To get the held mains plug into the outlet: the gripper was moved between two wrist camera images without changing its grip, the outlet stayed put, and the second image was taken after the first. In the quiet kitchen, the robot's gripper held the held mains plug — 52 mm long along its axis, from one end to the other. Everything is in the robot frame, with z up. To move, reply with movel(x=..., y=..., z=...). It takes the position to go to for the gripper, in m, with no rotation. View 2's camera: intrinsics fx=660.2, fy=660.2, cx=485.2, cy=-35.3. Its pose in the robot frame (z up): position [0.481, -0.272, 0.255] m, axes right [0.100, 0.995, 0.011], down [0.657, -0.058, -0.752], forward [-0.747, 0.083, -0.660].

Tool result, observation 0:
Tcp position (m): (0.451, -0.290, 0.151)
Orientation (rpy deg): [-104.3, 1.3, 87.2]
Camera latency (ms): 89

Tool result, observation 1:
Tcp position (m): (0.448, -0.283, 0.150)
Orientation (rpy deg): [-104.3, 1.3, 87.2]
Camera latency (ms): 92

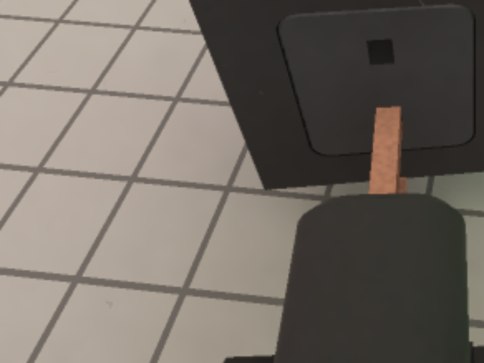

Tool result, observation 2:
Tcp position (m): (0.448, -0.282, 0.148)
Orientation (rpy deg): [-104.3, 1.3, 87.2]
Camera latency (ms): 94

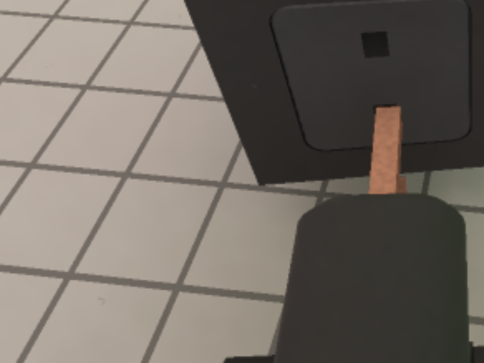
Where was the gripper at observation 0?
(0.451, -0.290, 0.151)
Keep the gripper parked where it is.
movel(x=0.448, y=-0.282, z=0.148)
